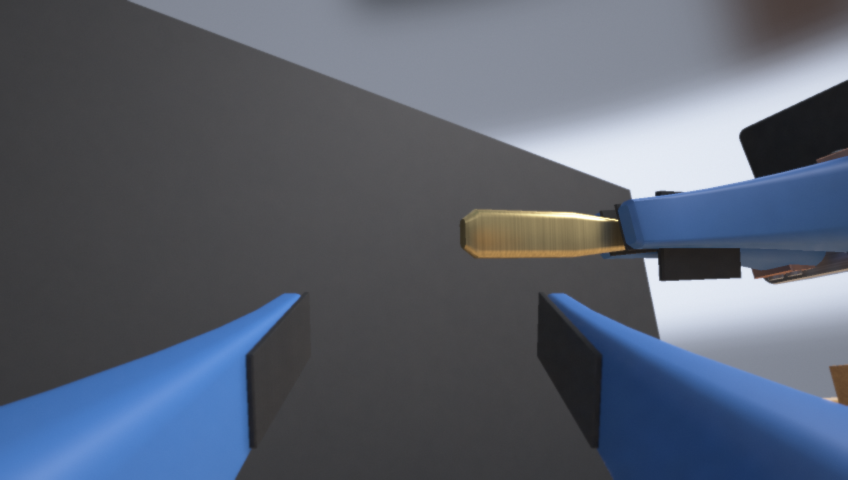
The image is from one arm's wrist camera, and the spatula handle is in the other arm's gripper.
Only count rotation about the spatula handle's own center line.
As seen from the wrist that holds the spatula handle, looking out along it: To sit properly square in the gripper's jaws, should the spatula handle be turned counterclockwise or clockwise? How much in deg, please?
12° clockwise
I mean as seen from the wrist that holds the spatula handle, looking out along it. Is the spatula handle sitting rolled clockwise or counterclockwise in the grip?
counterclockwise
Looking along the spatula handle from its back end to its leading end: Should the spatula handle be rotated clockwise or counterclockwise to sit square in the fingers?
clockwise
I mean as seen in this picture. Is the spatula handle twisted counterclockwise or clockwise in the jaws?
clockwise
